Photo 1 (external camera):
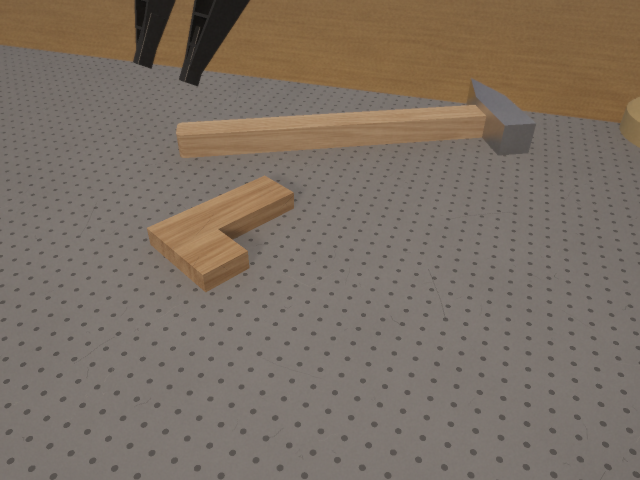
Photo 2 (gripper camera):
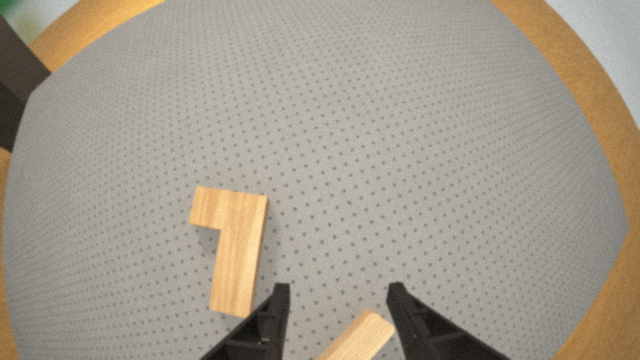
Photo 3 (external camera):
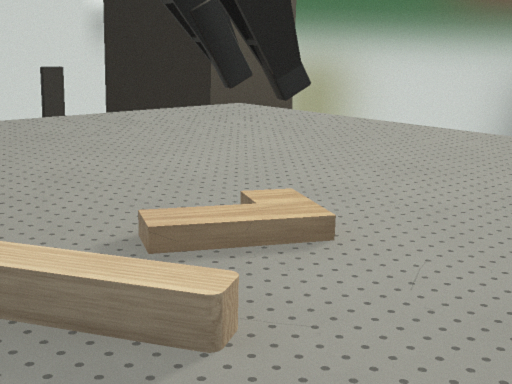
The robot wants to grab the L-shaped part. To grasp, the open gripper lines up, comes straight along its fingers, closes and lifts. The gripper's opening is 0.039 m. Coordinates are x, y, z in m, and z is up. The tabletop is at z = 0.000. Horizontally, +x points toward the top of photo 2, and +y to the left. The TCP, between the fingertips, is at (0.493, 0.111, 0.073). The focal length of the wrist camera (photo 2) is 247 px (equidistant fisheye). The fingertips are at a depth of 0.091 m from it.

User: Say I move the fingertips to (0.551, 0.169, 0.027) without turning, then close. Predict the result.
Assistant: The fingers miss it, and close on air.

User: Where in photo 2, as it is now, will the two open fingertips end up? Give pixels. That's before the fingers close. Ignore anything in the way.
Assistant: (213, 187) and (269, 189)

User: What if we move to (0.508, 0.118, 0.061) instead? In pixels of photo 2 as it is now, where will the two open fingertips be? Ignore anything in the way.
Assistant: (277, 257) and (363, 258)

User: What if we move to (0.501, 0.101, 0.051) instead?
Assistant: (315, 271) and (392, 270)
